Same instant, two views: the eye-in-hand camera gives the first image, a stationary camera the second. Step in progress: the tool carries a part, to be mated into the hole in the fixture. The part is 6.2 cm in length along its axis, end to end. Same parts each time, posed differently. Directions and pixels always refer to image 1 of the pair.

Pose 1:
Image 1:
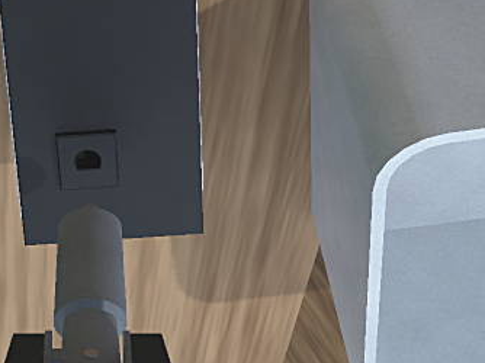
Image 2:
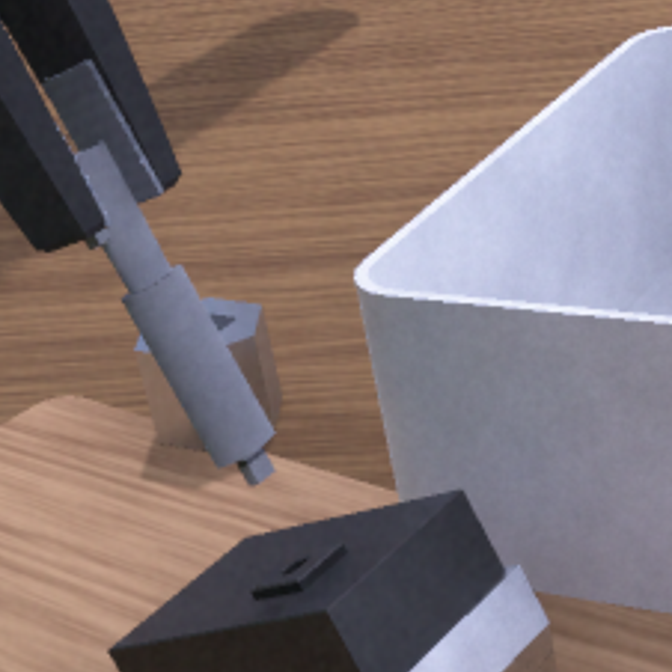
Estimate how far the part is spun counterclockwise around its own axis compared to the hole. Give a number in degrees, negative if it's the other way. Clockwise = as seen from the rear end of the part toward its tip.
-4

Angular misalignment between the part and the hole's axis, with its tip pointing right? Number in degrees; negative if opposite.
1

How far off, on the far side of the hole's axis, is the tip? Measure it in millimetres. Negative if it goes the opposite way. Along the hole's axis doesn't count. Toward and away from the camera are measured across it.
3.5

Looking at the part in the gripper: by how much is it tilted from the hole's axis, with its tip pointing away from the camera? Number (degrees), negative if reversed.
0

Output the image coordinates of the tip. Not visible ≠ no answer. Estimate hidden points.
(89, 214)

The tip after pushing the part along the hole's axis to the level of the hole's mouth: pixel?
(88, 177)

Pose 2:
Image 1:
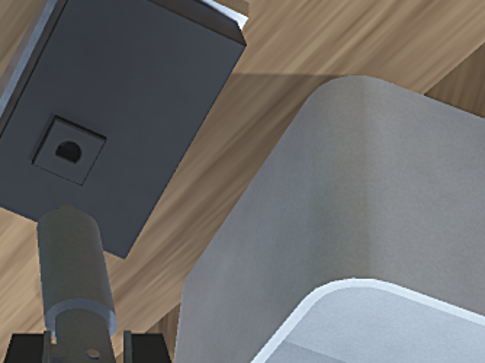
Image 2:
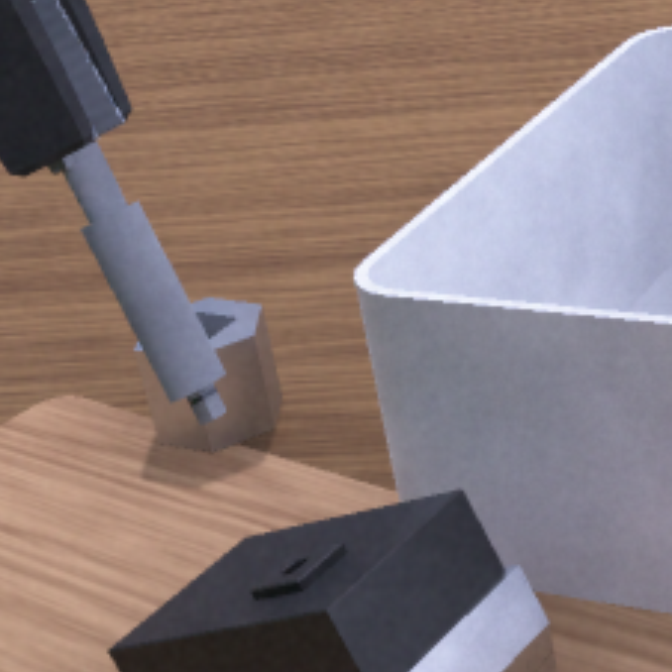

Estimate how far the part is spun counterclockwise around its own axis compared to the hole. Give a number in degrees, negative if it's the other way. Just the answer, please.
12

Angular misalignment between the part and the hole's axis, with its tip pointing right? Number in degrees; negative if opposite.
-5

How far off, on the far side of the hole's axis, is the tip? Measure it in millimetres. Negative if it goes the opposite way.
0.1

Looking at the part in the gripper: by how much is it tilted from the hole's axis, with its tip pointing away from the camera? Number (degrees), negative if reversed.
1

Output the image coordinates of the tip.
(65, 215)

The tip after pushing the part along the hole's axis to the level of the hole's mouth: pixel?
(68, 153)
